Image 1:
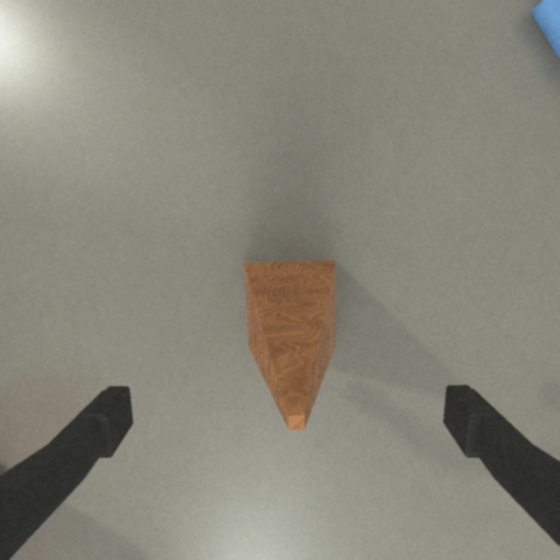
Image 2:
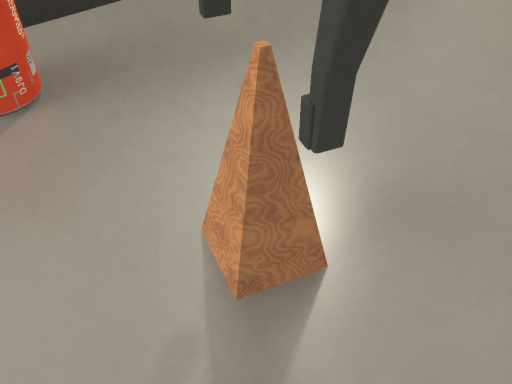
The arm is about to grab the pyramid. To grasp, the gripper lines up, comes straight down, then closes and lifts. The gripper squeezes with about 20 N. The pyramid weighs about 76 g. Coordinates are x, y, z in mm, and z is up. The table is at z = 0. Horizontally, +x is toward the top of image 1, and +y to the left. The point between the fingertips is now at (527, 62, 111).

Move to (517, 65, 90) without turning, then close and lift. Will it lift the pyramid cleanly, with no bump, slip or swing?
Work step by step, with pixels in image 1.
Open fingertips: (148, 400) and (413, 399)
Their height above the table: 90 mm
Way in: clear.
The fingers overlap it by 19 mm from their tips.
Width at the pads: 17 mm
Once gripped, the pads press on it about 10° from head-on.
Weight: about 76 g
Center of mass: (291, 323), 7 mm horizontally from the middle of where it's gripped
The pads can hold that.
Answer: Yes.

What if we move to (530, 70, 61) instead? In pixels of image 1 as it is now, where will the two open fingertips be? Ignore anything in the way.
(155, 340) and (383, 339)

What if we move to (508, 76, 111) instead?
(97, 455) and (397, 454)

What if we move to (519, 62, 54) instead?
(179, 357) and (394, 356)

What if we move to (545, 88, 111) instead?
(46, 354) and (366, 353)
